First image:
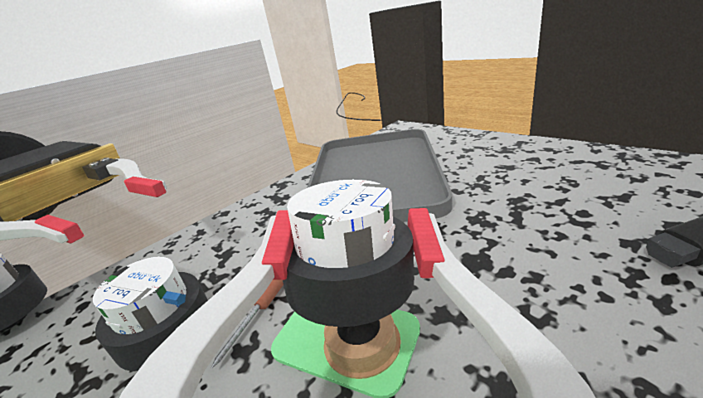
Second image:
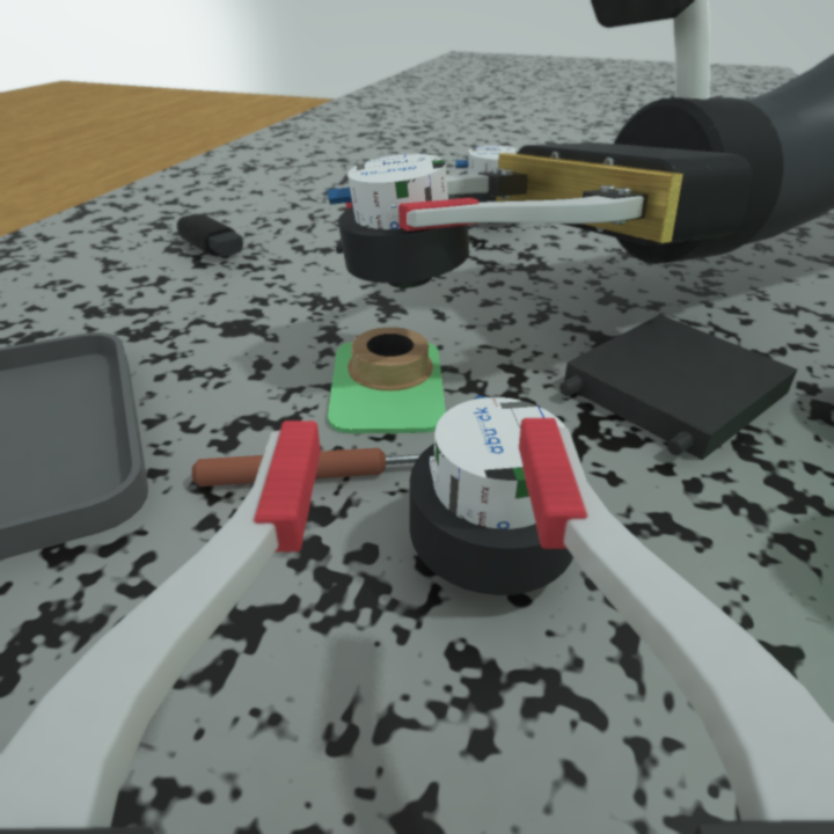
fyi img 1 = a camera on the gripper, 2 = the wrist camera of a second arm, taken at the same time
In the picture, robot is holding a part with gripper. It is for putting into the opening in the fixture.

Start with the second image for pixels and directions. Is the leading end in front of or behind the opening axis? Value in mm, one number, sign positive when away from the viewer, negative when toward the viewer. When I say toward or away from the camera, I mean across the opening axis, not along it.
5.3
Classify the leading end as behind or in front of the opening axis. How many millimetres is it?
behind, 5.3 mm
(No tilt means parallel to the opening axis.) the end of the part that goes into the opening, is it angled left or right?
right
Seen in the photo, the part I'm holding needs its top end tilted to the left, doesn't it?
No
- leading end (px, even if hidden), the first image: (351,298)
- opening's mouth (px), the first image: (358,326)
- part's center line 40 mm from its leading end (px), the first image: (340,205)
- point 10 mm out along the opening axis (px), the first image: (355,310)
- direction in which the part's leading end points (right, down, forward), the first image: [0.10, 0.91, 0.40]
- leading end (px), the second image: (410,278)
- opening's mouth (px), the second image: (390,344)
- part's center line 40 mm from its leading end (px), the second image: (397,175)
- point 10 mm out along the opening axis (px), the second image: (389,323)
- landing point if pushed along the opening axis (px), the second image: (409,338)
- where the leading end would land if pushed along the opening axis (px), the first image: (361,344)
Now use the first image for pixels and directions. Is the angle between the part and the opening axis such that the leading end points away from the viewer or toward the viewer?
toward
